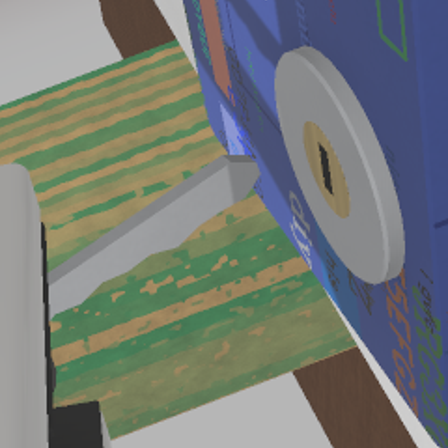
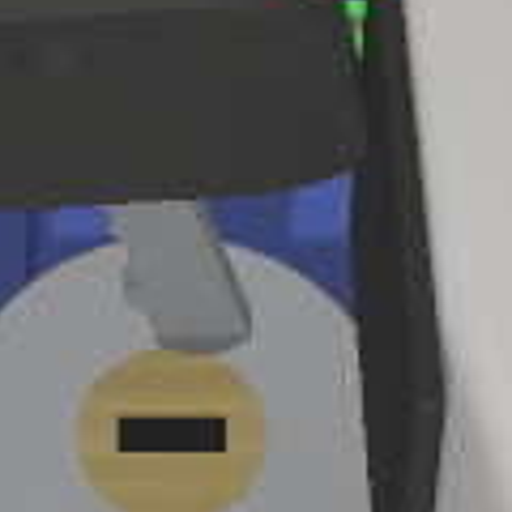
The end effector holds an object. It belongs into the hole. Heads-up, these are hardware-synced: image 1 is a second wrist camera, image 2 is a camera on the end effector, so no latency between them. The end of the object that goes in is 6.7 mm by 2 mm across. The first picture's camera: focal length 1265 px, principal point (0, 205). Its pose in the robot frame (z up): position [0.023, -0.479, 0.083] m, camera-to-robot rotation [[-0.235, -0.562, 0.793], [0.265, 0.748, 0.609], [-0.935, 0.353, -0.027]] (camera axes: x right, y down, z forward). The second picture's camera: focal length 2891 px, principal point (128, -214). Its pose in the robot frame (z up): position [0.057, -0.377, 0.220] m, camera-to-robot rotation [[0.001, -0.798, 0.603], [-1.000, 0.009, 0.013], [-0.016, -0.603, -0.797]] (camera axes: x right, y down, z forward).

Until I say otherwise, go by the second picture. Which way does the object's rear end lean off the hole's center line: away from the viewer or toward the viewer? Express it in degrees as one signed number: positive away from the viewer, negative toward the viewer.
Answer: -11
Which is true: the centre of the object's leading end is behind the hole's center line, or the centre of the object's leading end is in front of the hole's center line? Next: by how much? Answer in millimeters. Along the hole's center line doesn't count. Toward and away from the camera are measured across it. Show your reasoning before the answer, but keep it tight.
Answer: The second picture: tip at (205, 339), hole at (171, 434)
The first picture: tip at (253, 164), hole at (326, 169)
Let g be the gap along the axis, d the offset away from the second picture's camera, and s the offset to the right in the second picture
s ≈ 2.2 mm
In the second picture it looks 6.1 mm out along the axis: 0.41 g + 0.91 d - 0.01 s = 6.1
In the first picture it looks 7.8 mm out along the axis: 0.96 g + 0.2 d - 0.18 s = 7.8
Solving: g = 7.9 mm, d = 3.2 mm
So: Behind, 3.2 mm
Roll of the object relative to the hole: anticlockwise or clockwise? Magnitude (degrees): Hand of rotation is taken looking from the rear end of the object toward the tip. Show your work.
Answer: Across its tip, its midline runs from (189, 339) to (220, 338)
Matched to the hole, that would run from (189, 339) to (220, 338)
So it's rolled about 0°
So: 0°
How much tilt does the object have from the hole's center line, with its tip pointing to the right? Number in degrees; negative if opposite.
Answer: +8
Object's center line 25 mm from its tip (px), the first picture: (87, 277)
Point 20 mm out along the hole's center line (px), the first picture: (174, 227)
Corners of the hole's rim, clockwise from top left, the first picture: (318, 140), (327, 152), (333, 197), (324, 186)
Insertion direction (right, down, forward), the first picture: [0.94, -0.35, 0.03]
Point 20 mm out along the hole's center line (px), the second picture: (170, 296)
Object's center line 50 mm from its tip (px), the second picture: (74, 76)
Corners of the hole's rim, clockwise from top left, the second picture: (117, 417), (226, 416), (226, 452), (117, 453)
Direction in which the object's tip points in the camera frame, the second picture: [0.15, 0.43, 0.89]
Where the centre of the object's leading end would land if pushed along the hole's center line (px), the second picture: (204, 391)
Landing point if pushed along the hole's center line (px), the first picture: (313, 142)
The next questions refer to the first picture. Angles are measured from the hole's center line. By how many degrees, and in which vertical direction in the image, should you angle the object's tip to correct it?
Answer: 13° down
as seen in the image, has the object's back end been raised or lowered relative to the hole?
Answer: it's been lowered.
